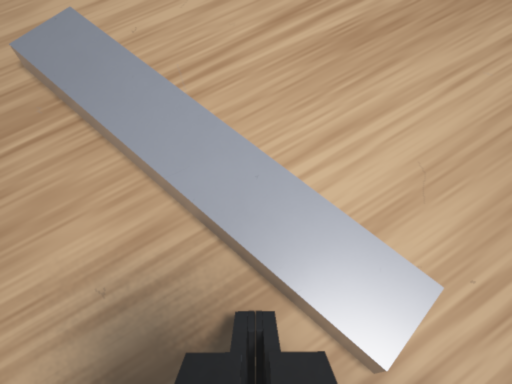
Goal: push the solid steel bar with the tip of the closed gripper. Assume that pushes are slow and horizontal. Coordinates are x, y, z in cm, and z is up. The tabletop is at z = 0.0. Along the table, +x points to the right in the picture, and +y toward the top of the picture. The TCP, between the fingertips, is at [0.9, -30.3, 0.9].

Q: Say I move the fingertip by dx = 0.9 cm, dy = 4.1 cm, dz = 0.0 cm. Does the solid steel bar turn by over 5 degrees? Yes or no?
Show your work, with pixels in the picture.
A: The push goes from [255, 340] to [279, 230].
In the picture, it goes mostly up.
The center of mass is at [194, 156].
The push's line passes right of the center of mass.
Pushing up, right of the center of mass, turns it counterclockwise.
Answer: Yes

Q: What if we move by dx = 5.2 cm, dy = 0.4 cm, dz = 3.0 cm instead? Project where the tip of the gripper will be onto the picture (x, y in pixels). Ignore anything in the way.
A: [437, 311]

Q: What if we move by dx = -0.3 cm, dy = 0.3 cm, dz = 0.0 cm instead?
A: [247, 332]
